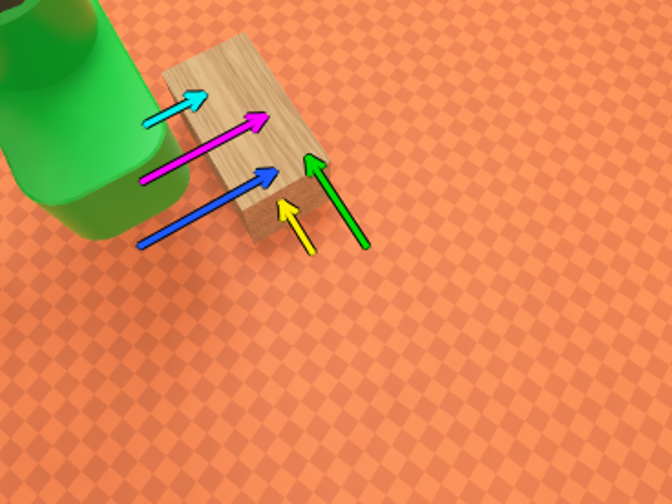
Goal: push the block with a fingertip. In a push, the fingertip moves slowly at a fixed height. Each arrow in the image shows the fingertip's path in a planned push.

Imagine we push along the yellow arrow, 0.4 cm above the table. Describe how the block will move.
It slides along with almost no turn.
